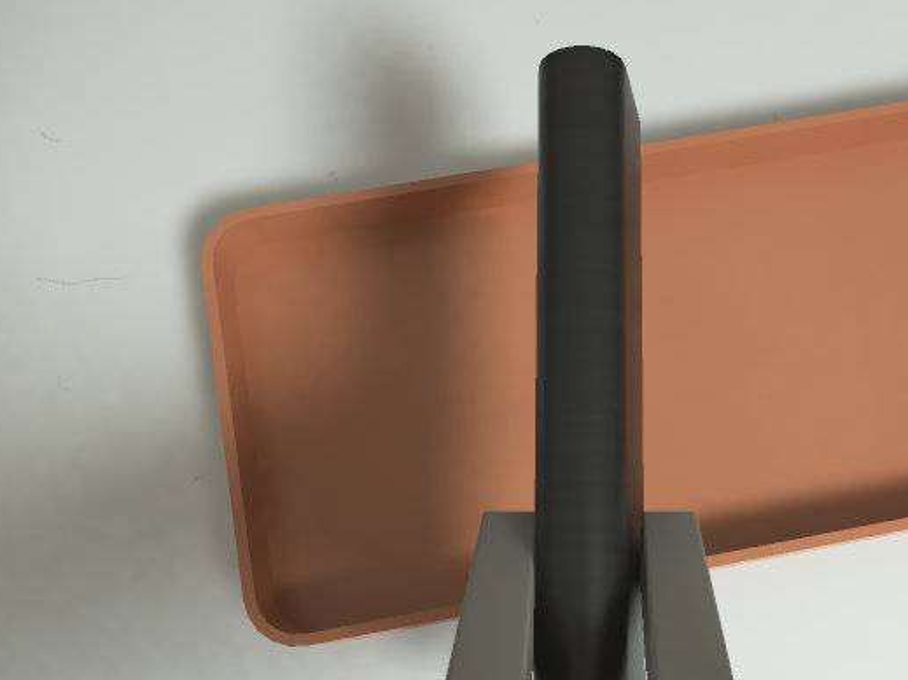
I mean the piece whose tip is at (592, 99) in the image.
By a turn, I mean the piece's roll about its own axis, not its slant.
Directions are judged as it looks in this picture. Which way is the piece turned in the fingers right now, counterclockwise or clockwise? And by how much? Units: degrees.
counterclockwise, 10.4°

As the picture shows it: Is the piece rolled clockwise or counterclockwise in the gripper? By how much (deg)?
counterclockwise, 10.4°
